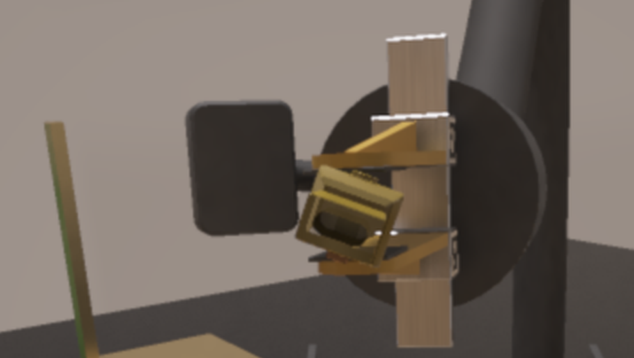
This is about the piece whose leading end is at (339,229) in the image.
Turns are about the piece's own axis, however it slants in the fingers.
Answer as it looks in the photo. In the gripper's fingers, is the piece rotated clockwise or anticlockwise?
Clockwise

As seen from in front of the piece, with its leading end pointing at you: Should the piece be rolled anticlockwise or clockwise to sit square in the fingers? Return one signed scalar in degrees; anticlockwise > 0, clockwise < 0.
22

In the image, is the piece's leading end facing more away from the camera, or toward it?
Toward

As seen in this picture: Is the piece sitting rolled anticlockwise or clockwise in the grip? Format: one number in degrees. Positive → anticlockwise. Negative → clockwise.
-22
